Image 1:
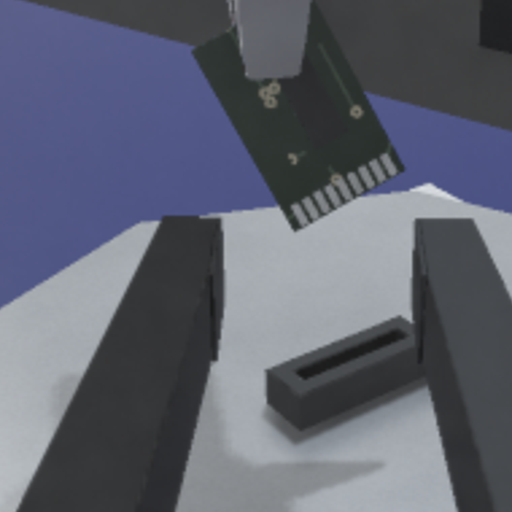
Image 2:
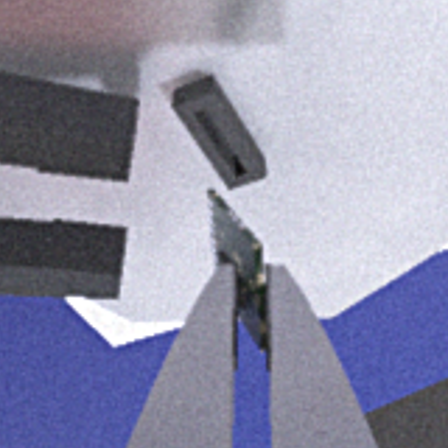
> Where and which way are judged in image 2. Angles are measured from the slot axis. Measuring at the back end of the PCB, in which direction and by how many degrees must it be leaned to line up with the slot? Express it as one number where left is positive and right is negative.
+16°
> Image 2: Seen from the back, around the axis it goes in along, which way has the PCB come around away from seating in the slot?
Clockwise
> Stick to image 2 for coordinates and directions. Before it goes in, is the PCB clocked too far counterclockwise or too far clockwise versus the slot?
clockwise
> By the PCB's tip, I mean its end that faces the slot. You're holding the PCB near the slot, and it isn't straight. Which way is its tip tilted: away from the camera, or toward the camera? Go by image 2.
away
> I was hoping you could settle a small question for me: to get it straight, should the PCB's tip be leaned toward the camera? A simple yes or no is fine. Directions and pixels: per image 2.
Yes
